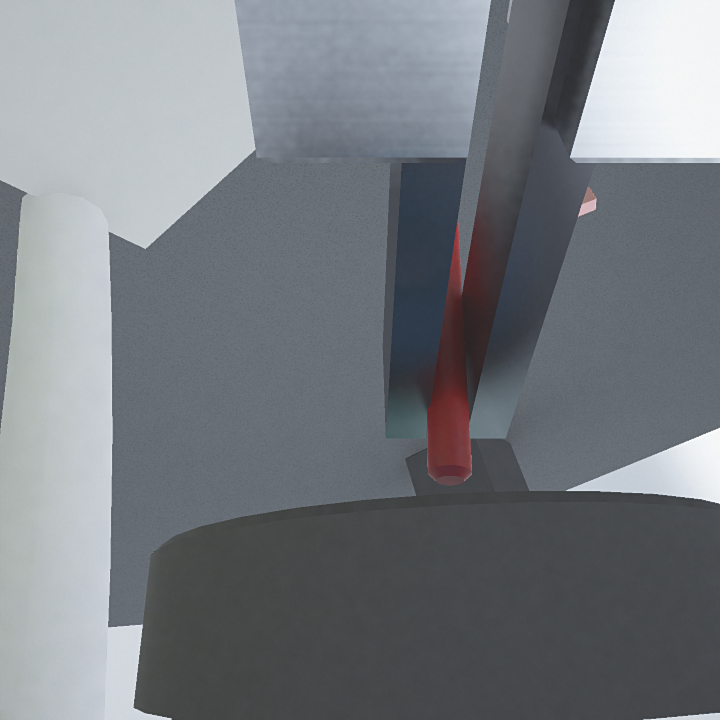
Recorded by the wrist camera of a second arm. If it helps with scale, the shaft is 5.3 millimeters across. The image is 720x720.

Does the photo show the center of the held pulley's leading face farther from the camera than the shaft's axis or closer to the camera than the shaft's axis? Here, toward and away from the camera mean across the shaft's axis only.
closer
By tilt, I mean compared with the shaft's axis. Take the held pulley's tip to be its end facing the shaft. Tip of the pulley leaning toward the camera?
Yes
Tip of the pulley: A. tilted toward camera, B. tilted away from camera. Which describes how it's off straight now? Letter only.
A
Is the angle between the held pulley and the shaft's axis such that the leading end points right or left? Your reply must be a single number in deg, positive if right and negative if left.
-4
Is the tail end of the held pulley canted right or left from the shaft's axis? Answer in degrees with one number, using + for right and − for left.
4
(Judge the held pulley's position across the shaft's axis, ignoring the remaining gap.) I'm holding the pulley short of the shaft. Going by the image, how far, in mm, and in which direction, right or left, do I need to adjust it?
1 mm, right
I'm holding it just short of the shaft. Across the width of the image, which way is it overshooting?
To the left.
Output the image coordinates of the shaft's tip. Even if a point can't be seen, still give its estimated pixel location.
(450, 480)
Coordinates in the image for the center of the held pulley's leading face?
(439, 550)
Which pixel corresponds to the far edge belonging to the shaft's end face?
(450, 485)
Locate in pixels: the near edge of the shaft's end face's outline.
(450, 475)
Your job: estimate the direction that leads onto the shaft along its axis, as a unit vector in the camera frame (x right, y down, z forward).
[0.04, -0.86, 0.51]
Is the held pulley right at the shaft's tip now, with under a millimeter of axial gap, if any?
no
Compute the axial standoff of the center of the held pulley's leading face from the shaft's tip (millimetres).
11
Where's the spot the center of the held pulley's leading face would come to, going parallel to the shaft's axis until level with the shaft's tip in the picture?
(437, 446)
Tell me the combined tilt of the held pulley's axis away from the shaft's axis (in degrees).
7
